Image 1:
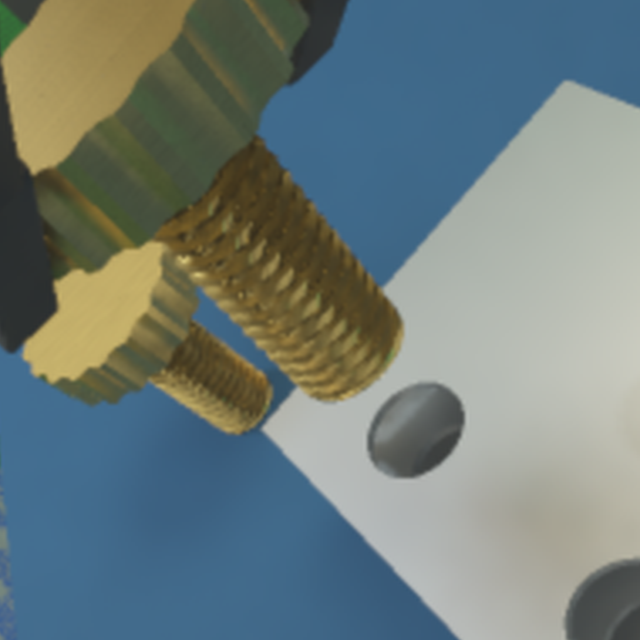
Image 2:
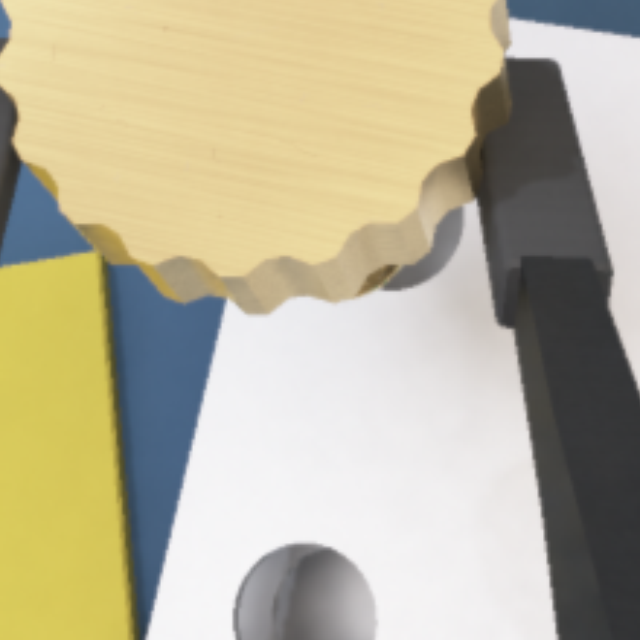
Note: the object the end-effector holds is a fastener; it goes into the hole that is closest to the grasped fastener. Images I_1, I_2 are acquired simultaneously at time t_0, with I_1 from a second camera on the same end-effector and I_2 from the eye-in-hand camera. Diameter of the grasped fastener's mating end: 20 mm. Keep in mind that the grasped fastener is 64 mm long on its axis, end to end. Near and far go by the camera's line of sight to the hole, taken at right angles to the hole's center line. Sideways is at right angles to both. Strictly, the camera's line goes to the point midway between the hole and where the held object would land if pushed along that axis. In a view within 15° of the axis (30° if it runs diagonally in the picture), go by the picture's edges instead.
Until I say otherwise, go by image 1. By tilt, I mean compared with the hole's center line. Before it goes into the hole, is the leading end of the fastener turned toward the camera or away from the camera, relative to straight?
toward
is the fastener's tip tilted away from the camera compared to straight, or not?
no
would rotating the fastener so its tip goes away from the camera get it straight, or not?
yes
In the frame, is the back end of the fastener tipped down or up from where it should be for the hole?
up
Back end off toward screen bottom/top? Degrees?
Toward screen top, 5°
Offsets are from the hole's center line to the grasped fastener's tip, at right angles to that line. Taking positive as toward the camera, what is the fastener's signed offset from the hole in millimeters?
+7.1 mm
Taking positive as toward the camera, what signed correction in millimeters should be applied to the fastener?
-7.1 mm
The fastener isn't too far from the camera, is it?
No, it isn't.
